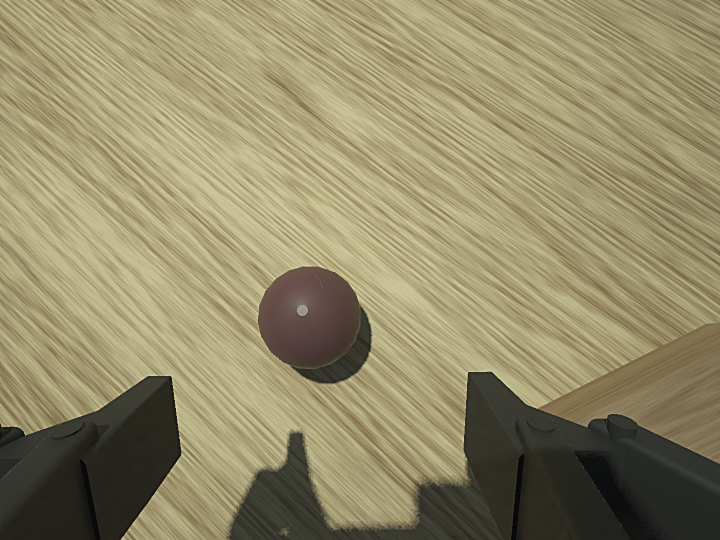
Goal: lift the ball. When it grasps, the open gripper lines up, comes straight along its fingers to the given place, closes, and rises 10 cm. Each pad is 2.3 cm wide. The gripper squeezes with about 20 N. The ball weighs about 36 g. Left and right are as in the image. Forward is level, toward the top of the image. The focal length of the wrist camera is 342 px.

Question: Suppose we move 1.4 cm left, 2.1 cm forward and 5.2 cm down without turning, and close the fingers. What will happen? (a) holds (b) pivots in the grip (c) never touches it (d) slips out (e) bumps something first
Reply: d

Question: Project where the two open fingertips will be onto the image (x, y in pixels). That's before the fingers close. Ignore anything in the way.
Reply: [213, 340] and [391, 338]

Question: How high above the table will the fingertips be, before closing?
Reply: 4.1 cm
